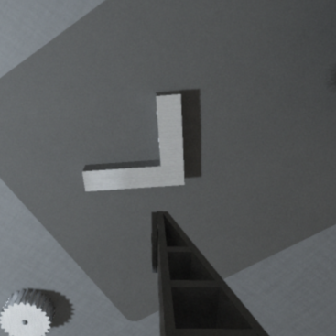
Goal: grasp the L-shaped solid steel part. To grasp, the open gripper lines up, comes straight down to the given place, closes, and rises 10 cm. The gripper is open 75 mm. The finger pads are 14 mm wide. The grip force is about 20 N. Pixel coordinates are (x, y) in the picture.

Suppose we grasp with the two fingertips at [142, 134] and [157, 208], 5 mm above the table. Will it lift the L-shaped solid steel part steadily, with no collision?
Yes.
